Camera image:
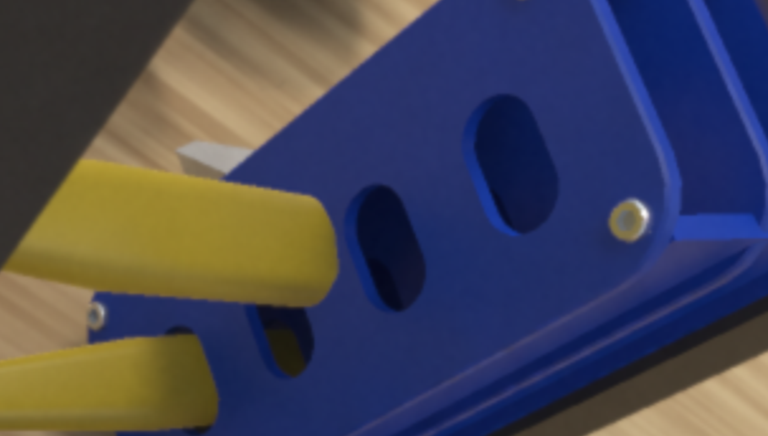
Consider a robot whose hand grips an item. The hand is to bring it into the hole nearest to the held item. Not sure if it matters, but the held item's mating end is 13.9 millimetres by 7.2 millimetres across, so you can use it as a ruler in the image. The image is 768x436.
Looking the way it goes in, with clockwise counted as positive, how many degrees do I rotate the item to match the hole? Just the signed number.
-16

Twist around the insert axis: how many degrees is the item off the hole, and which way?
16°, clockwise

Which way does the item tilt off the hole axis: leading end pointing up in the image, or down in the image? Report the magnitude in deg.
Down, 5°

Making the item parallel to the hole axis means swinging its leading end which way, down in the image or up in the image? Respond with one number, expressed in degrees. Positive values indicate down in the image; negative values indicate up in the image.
-5

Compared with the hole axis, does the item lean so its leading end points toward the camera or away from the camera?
Away

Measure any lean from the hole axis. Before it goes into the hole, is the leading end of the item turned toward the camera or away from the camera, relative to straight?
away

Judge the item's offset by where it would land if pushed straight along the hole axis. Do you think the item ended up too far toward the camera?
No

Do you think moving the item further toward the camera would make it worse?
No

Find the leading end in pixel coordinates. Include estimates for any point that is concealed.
(321, 253)

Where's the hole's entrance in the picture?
(383, 248)

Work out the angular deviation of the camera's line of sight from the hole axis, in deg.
40°

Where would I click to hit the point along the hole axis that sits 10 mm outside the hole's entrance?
(327, 250)

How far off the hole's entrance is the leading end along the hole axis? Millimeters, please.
5.3 mm

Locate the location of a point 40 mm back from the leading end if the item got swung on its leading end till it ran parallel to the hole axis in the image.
(72, 260)

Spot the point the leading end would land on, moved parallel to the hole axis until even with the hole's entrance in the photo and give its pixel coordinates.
(350, 252)
